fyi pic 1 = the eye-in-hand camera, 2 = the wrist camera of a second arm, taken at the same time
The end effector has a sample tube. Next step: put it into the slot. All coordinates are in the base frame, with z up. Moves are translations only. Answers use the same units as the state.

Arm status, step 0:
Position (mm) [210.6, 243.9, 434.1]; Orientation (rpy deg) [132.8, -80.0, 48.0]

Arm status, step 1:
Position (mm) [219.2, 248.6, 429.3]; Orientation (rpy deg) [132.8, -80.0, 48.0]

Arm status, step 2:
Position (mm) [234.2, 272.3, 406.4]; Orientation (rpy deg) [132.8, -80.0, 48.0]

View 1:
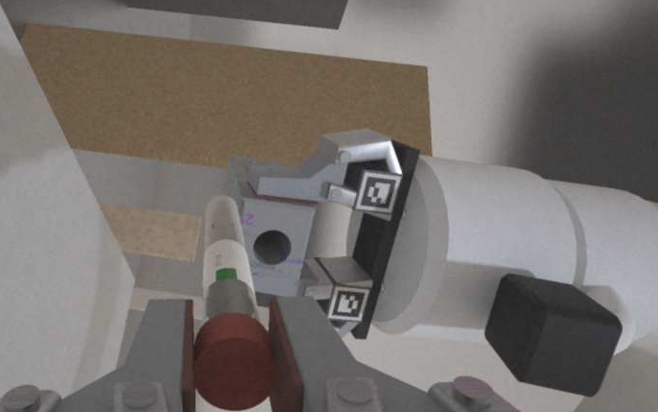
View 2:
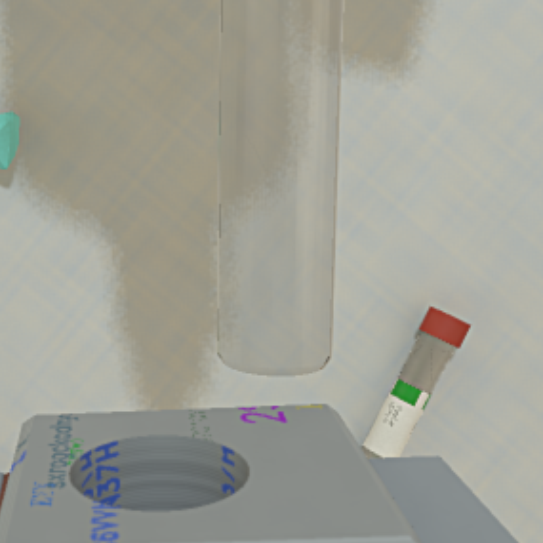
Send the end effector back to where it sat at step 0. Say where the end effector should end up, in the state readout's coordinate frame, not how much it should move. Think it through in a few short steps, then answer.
Now at [234.2, 272.3, 406.4]
Move by [-23.6, -28.4, 27.7]
x: 234.2 - 23.6 = 210.6
y: 272.3 - 28.4 = 243.9
z: 406.4 + 27.7 = 434.1
Answer: [210.6, 243.9, 434.1]
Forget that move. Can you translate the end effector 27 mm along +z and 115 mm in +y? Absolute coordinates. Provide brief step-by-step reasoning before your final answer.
Now at [234.2, 272.3, 406.4]
Move by [0.0, 115.0, 27.0]
x: 234.2 + 0.0 = 234.2
y: 272.3 + 115.0 = 387.3
z: 406.4 + 27.0 = 433.4
Answer: [234.2, 387.3, 433.4]
